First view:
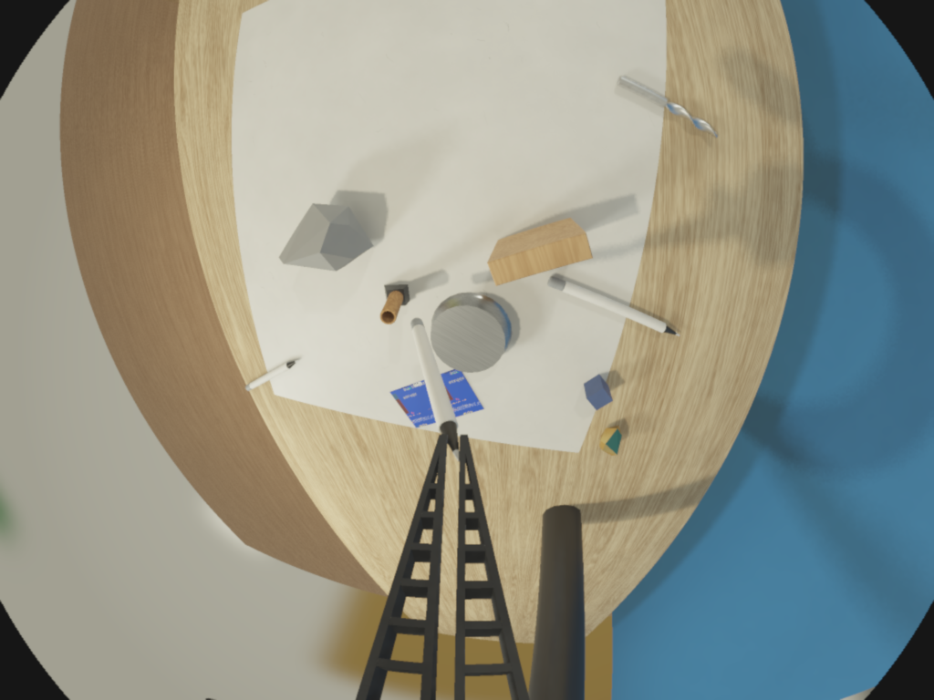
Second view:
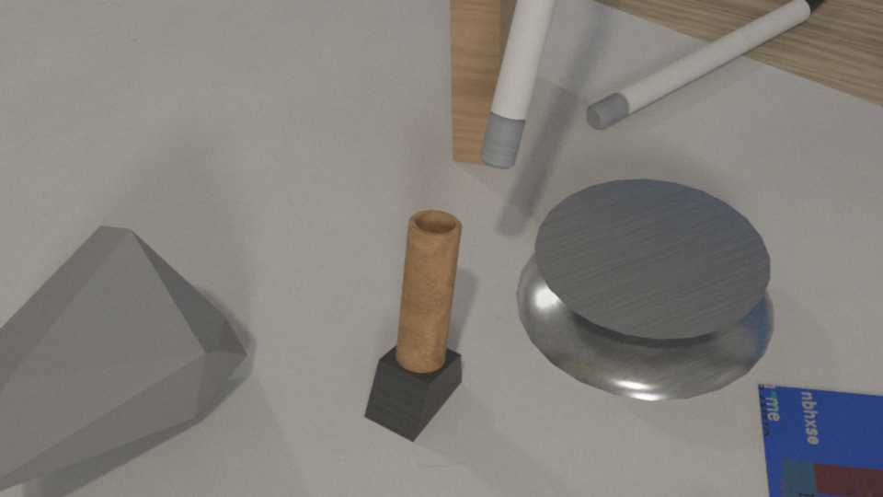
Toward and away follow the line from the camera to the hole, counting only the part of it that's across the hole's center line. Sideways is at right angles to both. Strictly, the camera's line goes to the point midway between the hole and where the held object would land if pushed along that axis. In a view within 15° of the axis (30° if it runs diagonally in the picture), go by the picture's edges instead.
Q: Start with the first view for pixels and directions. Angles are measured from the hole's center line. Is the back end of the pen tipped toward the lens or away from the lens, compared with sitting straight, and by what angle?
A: Toward the lens, 4°
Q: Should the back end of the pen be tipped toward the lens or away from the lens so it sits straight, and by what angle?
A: Away from the lens, 4°
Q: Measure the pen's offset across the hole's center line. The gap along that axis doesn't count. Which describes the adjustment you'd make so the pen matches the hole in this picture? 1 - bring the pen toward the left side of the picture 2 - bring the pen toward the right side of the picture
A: 1
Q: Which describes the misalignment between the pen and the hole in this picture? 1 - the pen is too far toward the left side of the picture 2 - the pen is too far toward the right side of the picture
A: 2
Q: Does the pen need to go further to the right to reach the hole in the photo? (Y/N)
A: N
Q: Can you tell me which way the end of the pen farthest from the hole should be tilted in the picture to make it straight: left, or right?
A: Left
